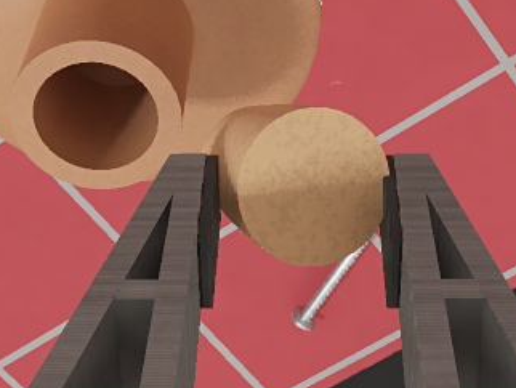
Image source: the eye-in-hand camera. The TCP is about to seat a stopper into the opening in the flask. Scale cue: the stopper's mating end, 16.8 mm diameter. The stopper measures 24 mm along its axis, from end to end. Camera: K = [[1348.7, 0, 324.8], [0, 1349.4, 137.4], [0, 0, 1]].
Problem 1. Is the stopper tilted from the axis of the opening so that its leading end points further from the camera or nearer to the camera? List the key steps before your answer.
Leading end at (256, 163)
20 mm back along its center line: (303, 182)
If it were straight, that would be at (251, 255)
The difference has a component of 66.2 px nearer to the camera
At about 7.26 px/mm, that's 66.2 / 7.26 = 9.1 mm
Its rear end leans asin(9.1 / 20) = 27° that way, so its leading end points further from the camera
Answer: further

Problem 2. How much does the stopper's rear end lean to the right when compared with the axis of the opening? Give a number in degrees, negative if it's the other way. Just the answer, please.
13

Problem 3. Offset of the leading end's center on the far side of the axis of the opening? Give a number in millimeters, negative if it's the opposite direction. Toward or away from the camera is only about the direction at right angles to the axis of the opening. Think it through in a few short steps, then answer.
Leading end at (256, 163), opening at (95, 117)
Gap along the axis ≈ 13.1 mm
Pushed straight in, it lands at (258, 111)
Its miss has a component of 30.4 px nearer to the camera
Scale that way ≈ 6.33 px/mm
Offset = 30.4 / 6.33 = 4.8 mm
Answer: -4.8

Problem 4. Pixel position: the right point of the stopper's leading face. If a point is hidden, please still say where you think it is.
(309, 170)

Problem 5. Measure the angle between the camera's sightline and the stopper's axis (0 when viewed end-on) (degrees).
17

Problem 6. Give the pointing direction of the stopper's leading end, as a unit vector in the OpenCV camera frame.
[-0.32, -0.09, 0.94]
